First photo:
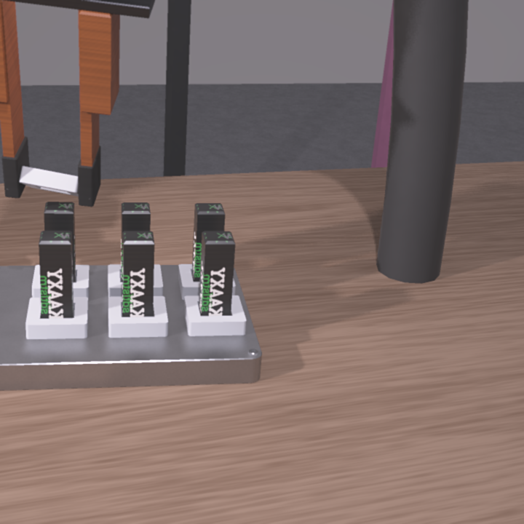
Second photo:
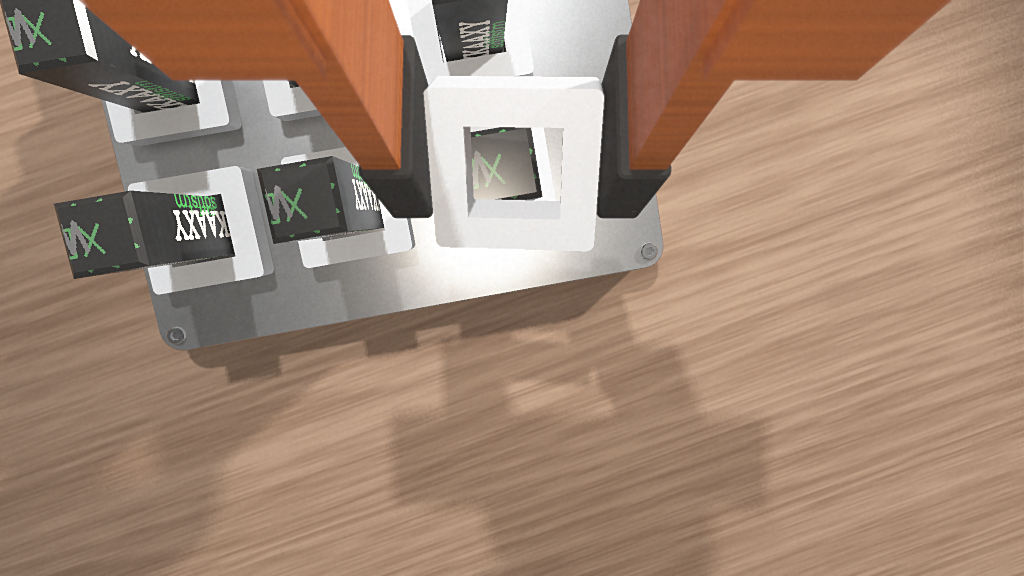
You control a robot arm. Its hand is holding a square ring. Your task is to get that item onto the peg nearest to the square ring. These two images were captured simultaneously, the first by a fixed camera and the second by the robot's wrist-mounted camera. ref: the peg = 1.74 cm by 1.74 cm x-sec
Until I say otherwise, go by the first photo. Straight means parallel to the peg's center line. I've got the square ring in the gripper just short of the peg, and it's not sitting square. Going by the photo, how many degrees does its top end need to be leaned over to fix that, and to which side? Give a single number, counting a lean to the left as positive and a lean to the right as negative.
12°

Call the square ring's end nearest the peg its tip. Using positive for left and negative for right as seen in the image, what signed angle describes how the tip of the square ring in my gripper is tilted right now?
12°

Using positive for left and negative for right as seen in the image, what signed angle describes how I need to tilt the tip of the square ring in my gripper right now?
-12°

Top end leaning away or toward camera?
away

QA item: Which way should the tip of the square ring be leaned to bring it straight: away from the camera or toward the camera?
The tip should be leaned 24° away from the camera.

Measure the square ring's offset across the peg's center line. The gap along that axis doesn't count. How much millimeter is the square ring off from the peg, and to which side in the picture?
3 mm to the left

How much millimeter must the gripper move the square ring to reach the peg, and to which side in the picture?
3 mm to the right
